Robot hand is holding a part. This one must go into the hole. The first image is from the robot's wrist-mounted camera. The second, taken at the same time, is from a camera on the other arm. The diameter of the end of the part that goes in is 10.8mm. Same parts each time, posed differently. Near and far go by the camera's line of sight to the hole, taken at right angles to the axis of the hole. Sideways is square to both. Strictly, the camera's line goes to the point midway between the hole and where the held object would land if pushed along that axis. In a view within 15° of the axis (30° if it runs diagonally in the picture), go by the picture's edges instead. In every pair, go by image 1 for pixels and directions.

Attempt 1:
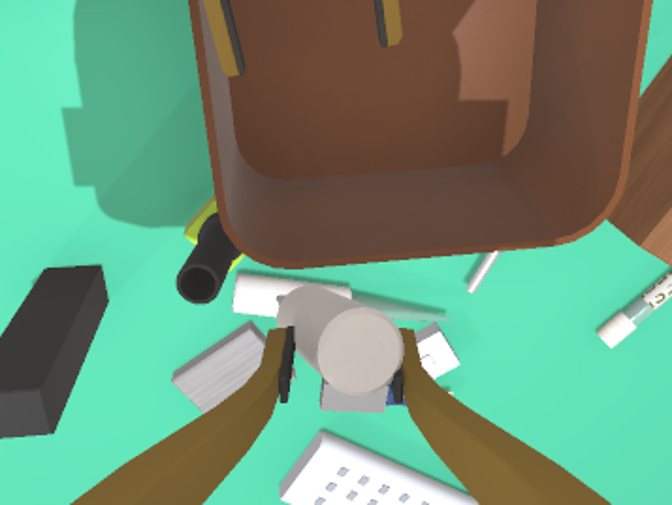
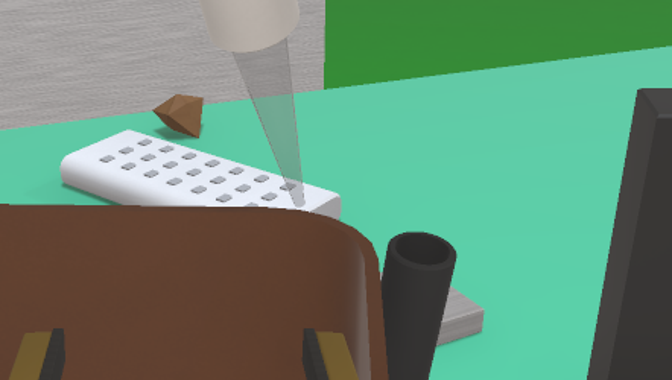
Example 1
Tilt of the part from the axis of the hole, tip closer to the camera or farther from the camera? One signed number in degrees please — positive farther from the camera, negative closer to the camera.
+20
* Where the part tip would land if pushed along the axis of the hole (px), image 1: [280, 291]
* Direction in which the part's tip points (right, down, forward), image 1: [-0.25, -0.09, 0.96]
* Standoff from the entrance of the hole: 5.6 mm

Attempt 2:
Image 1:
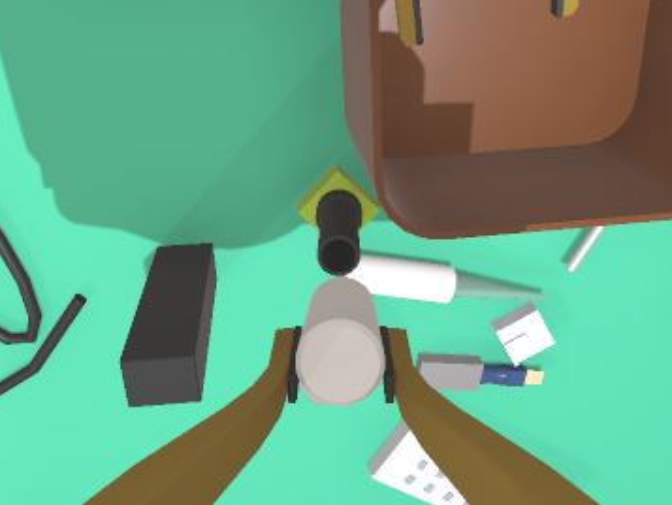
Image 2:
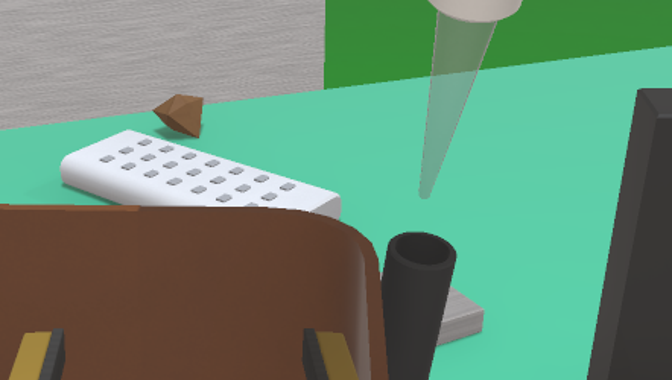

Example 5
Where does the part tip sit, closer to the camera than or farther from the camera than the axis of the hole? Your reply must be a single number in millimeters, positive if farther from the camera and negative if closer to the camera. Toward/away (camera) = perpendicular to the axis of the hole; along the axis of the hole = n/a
+3.9

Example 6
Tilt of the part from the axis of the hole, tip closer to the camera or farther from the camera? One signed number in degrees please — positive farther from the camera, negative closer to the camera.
+11
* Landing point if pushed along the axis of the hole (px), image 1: [343, 267]
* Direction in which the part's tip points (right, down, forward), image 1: [0.01, -0.18, 0.98]
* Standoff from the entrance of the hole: 10.3 mm

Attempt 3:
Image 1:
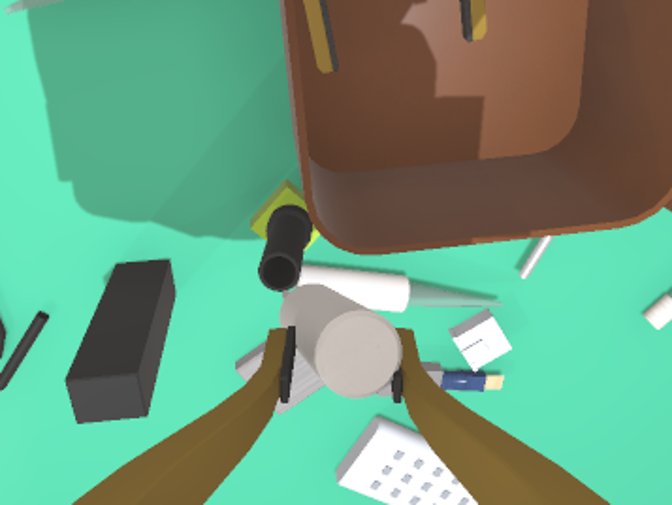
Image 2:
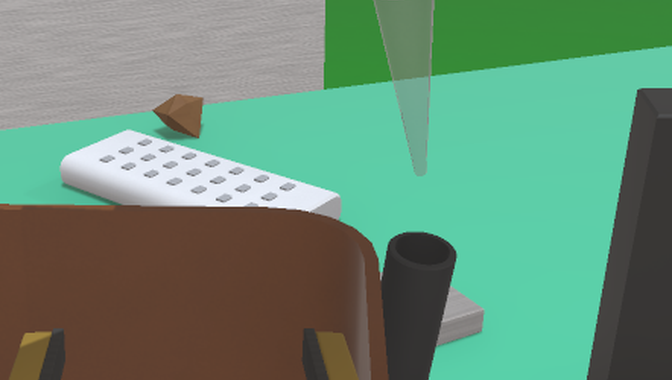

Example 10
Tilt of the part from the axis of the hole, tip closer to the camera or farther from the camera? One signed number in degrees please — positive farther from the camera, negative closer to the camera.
+17
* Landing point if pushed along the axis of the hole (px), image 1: [289, 274]
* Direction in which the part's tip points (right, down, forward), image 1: [-0.22, -0.11, 0.97]
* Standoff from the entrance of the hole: 17.1 mm

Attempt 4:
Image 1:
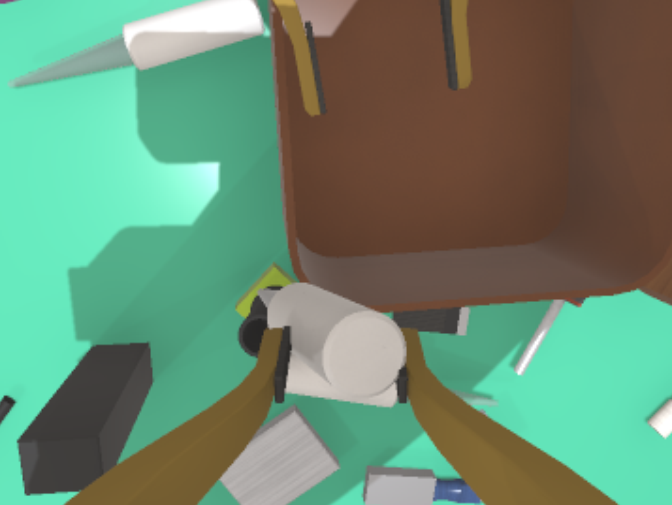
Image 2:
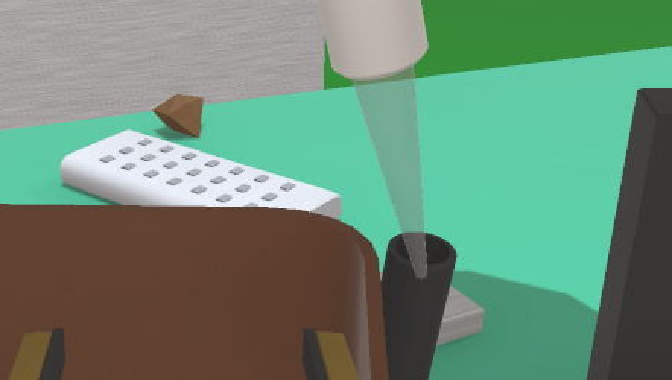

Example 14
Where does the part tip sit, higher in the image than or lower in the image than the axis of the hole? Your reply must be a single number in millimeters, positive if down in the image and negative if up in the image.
-14.5

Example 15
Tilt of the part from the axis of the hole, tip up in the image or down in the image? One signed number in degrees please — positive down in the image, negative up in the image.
+1
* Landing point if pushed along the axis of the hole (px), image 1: [262, 290]
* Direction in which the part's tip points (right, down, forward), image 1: [-0.31, -0.12, 0.94]
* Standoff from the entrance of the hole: 3.4 mm
